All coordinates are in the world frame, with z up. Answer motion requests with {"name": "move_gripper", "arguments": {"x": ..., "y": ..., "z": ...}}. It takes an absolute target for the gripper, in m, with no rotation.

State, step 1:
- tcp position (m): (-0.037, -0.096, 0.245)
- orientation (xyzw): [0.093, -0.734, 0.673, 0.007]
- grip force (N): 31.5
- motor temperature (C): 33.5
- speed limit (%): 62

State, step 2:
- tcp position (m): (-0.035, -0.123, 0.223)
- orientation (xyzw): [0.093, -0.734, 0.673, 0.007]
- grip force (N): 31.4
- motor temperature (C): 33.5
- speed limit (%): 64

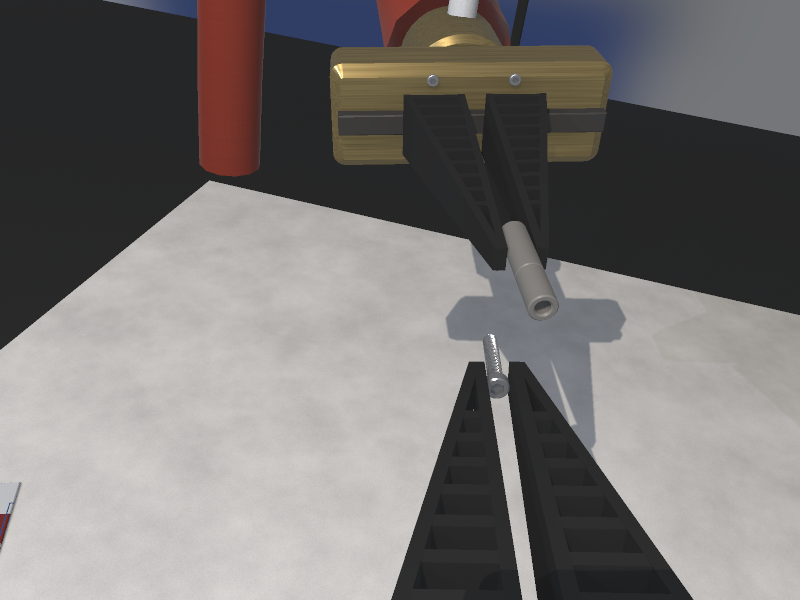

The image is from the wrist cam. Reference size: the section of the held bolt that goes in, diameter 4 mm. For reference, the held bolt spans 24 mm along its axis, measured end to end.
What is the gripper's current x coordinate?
-0.035
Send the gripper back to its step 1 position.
{"name": "move_gripper", "arguments": {"x": -0.037, "y": -0.096, "z": 0.245}}
